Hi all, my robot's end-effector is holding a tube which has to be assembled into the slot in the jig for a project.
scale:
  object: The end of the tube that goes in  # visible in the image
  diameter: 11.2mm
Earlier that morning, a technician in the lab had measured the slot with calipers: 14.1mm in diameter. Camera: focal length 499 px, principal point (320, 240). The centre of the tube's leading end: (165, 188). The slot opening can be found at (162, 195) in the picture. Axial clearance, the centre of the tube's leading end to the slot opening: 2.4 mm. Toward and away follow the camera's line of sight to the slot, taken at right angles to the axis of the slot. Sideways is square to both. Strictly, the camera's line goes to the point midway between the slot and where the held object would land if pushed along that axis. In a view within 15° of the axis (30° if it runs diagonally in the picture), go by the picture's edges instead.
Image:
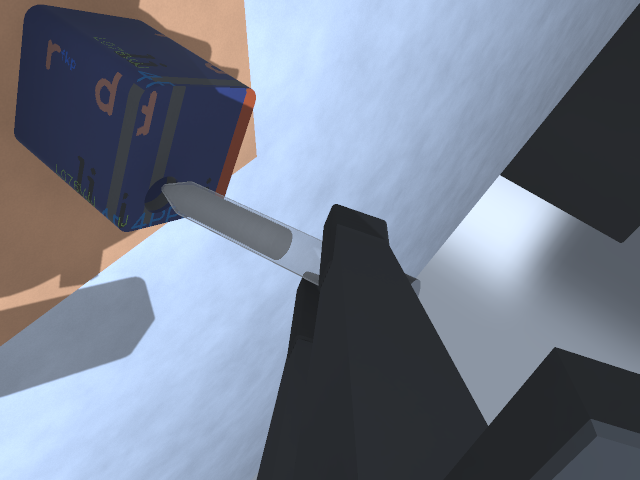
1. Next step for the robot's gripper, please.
Tilt the tube's tail end 9° toward the bottom of the picture and 8° away from the viewer, pivoting on its tip. Shift the tube 2.2 mm toward the bottom of the picture and 4.4 mm away from the viewer. Then guide it straight in.
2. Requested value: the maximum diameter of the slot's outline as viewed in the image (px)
43 px
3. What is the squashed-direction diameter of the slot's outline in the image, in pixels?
27 px
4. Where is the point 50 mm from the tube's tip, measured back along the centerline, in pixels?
(285, 246)
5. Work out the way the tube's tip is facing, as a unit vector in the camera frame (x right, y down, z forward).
[-0.81, -0.37, 0.46]
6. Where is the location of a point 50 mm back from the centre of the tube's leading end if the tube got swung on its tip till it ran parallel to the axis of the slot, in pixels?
(278, 277)
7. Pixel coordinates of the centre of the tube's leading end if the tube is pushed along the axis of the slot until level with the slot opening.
(160, 184)
